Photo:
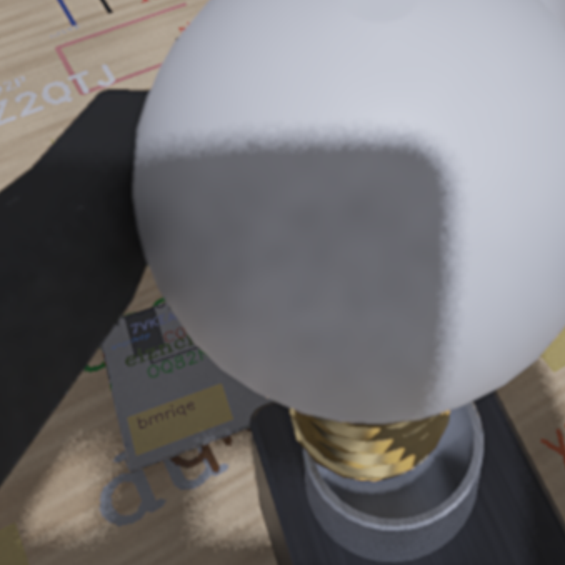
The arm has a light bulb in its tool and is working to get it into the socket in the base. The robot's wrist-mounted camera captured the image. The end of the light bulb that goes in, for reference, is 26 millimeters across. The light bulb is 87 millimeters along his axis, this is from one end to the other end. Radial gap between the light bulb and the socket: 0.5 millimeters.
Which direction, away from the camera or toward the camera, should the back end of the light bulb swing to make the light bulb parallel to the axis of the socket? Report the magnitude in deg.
away, 3°
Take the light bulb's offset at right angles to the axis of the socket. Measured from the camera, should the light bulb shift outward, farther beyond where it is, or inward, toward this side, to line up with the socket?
Outward
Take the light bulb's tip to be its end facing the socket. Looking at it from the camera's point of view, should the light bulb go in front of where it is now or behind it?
behind
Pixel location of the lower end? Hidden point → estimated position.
(370, 402)
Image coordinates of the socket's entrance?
(393, 435)
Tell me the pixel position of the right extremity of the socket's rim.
(474, 438)
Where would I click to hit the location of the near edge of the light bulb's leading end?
(367, 478)
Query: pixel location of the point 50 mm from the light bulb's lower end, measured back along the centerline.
(374, 213)
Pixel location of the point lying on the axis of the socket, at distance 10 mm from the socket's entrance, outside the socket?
(395, 404)
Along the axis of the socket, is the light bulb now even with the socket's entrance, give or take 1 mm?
no
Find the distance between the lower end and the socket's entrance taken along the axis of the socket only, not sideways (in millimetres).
11 mm
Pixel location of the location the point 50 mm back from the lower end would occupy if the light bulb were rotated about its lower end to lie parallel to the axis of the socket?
(375, 196)
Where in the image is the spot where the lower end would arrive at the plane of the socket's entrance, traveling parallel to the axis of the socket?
(370, 439)
